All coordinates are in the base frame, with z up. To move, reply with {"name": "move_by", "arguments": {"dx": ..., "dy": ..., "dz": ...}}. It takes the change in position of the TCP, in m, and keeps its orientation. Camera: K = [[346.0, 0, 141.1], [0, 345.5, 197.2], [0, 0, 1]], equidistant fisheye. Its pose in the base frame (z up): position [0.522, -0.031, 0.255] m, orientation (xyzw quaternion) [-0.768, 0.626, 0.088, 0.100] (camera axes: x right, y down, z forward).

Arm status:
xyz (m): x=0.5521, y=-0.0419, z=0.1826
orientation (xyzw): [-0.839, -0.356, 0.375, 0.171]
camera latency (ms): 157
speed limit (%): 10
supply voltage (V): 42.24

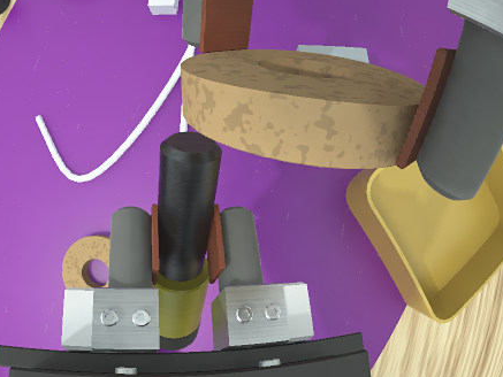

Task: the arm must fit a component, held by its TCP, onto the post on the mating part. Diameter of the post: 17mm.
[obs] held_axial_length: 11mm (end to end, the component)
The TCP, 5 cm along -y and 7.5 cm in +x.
{"name": "move_by", "arguments": {"dx": 0.0750, "dy": -0.0500, "dz": 0.0000}}
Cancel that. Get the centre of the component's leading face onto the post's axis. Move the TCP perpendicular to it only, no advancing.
{"name": "move_by", "arguments": {"dx": 0.0034, "dy": 0.0266, "dz": -0.0046}}
